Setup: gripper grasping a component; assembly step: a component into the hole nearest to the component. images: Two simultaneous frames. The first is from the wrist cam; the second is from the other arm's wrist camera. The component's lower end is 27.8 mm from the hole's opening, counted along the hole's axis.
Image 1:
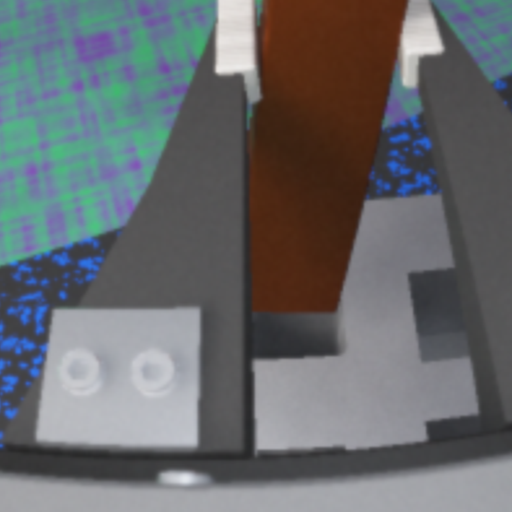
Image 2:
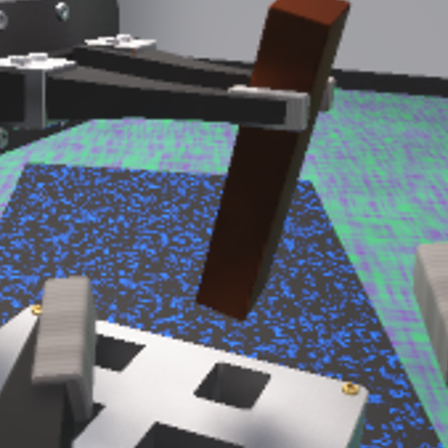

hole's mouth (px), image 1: (296, 325)
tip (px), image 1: (285, 286)
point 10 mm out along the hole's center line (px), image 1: (294, 307)
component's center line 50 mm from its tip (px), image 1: (317, 93)
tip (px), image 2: (231, 294)
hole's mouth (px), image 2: (233, 384)
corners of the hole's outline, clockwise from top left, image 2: (217, 360), (273, 374), (250, 411), (190, 395)
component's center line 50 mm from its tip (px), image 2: (273, 140)
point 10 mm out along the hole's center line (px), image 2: (236, 354)
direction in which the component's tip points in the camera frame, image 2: [-0.18, 0.80, 0.57]
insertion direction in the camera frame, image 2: [-0.07, 0.92, 0.39]
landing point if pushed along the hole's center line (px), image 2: (222, 378)
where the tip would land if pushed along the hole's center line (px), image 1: (289, 340)
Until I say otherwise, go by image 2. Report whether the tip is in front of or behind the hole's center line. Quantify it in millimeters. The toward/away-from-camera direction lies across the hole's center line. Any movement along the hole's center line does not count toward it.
behind, 2.7 mm
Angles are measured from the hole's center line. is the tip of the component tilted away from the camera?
yes
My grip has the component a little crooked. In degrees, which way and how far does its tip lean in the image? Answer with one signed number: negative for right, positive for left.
8°
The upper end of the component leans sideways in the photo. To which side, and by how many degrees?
Right, 8°
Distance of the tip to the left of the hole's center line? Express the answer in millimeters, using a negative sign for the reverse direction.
+3.5
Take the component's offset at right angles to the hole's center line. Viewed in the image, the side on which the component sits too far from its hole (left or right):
Left
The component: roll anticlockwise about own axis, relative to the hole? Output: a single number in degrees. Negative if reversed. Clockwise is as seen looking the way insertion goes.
0
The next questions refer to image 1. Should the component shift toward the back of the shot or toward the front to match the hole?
Toward the back
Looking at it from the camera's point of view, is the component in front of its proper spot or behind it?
front
